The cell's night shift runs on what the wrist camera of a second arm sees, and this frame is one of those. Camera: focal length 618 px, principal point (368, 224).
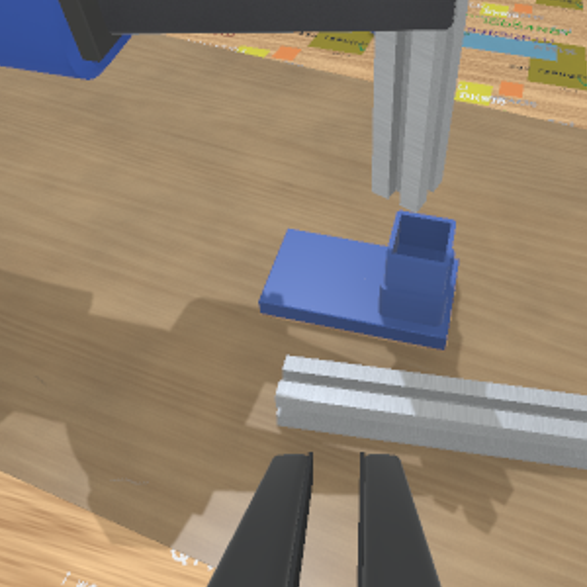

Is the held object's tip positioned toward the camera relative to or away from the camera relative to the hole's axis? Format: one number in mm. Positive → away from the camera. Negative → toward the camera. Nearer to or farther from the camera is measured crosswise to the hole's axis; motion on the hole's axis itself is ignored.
1.8
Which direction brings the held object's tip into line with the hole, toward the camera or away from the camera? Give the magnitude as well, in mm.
Toward, 1.8 mm
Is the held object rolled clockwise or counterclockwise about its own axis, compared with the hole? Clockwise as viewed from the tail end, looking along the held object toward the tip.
Clockwise
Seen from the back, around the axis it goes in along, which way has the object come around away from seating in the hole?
Clockwise
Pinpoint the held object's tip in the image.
(407, 186)
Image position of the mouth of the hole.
(422, 237)
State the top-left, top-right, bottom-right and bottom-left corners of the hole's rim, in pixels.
(401, 214), (451, 223), (444, 262), (391, 252)
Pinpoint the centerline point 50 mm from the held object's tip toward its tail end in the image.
(416, 81)
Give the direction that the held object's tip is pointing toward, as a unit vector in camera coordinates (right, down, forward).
[-0.01, 0.63, 0.77]
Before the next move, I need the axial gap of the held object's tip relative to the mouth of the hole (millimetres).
27.8 mm
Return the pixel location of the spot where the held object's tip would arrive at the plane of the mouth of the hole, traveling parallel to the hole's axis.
(402, 232)
